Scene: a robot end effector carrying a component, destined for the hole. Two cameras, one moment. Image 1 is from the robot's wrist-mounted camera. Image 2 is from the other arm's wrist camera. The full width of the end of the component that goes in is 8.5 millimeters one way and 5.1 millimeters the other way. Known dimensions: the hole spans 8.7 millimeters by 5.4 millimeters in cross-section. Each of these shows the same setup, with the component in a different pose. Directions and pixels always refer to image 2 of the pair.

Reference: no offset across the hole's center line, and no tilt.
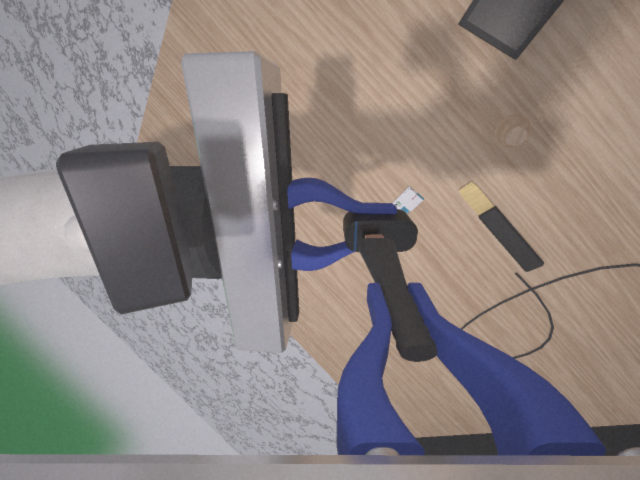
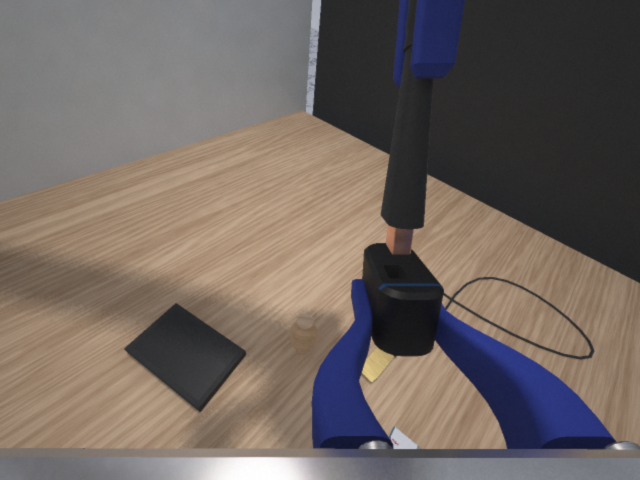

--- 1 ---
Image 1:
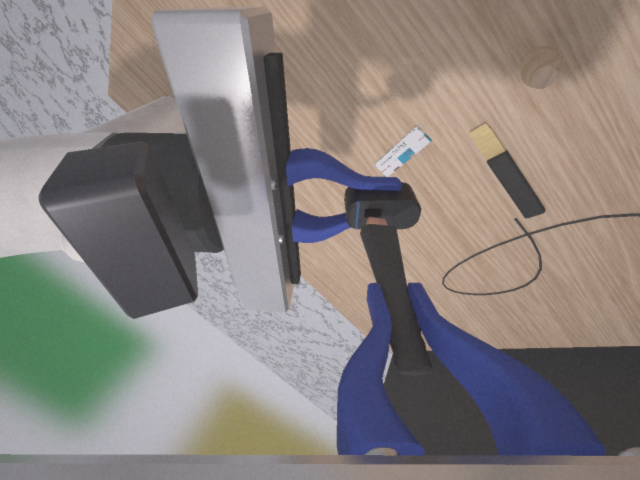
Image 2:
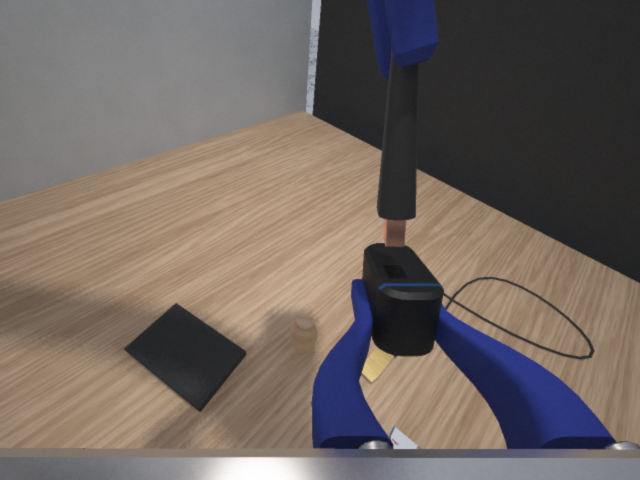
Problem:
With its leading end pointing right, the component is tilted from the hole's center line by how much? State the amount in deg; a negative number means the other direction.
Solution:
+2.3
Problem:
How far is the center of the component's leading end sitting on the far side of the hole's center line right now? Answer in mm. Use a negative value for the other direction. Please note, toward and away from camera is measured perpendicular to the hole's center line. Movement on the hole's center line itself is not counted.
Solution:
-0.8
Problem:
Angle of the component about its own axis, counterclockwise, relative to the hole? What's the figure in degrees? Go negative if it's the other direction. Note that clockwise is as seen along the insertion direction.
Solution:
-7.7
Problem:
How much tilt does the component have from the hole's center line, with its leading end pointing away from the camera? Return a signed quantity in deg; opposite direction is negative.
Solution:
+0.9
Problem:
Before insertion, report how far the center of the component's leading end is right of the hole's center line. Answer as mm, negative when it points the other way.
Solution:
-1.4
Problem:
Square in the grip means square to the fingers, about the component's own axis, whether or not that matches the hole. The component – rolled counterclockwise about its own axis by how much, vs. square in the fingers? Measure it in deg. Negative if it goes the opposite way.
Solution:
-7.7
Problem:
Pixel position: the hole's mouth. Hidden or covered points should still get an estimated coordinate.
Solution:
(395, 271)
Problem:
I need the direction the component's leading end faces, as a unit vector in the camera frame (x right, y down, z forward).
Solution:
[0.04, 0.93, 0.37]
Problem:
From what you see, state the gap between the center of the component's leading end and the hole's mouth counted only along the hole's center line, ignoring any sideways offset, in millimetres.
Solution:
9.6 mm

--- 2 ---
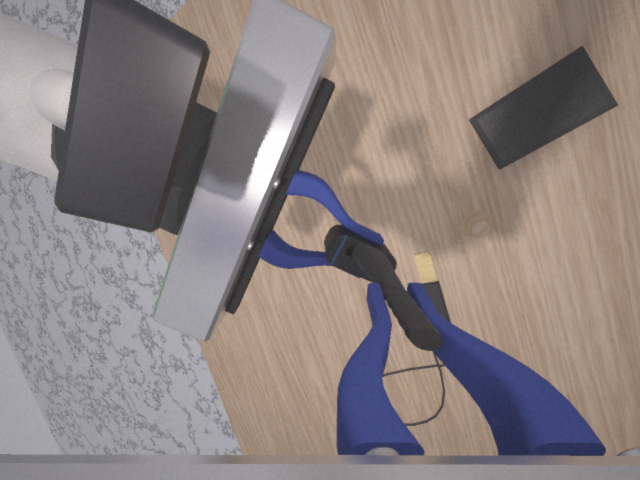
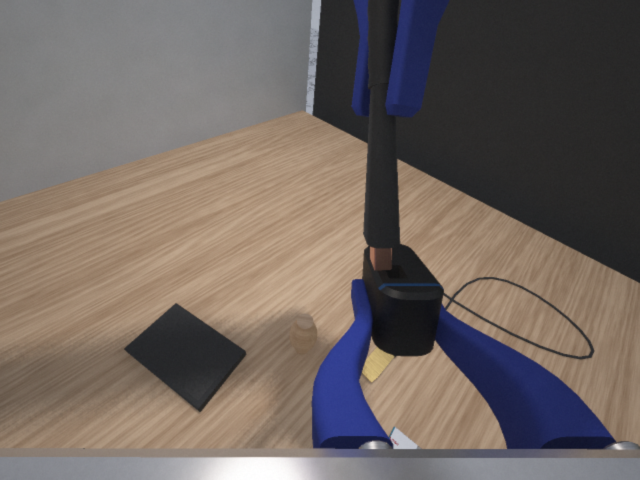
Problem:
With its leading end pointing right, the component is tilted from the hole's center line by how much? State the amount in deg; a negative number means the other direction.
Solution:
+4.0
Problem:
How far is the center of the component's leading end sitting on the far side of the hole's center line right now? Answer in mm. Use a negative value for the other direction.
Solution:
+3.1
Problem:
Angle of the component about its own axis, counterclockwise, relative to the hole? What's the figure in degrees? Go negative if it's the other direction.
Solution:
-1.4
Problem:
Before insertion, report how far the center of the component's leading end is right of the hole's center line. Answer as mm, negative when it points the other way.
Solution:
-4.4
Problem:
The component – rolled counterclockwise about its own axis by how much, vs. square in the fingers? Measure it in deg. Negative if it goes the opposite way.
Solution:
-27.3
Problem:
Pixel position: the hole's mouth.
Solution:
(395, 271)
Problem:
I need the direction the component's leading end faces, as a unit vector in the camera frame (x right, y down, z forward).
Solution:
[0.07, 0.93, 0.36]
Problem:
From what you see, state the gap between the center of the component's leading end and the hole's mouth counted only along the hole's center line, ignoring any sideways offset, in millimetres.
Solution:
0.3 mm

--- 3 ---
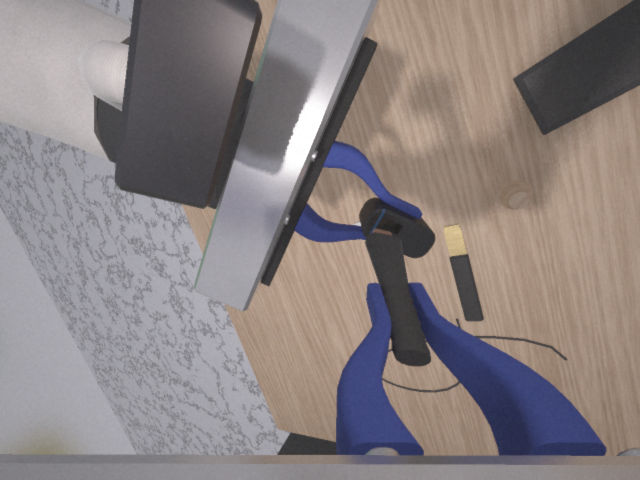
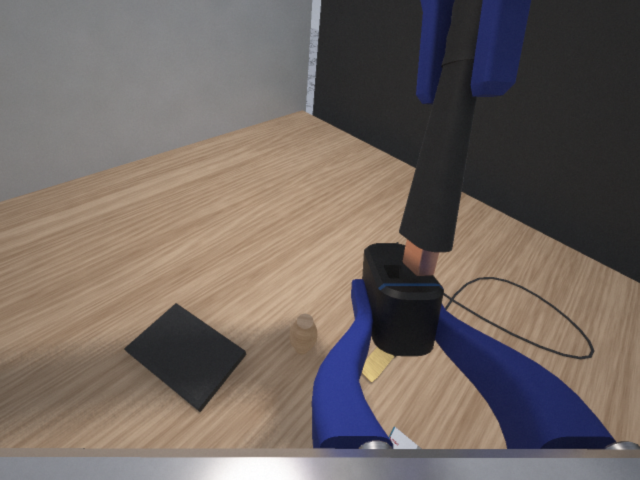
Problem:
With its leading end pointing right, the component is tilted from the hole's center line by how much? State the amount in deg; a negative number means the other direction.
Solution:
-3.5
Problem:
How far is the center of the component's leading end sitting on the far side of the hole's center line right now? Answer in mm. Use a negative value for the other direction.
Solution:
-2.5
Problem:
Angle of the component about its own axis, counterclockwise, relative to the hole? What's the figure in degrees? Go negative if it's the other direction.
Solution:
+11.8
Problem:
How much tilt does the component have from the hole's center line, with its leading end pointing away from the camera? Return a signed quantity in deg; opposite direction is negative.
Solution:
+0.2
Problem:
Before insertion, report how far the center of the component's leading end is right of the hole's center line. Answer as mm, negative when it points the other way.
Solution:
+5.9
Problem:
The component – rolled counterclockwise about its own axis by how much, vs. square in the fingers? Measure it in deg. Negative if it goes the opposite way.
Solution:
-12.9
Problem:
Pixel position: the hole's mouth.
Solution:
(395, 271)
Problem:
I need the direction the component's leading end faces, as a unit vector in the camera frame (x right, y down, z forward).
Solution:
[-0.06, 0.92, 0.38]
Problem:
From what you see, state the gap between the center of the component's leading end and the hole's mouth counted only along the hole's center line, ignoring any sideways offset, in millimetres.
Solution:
3.1 mm
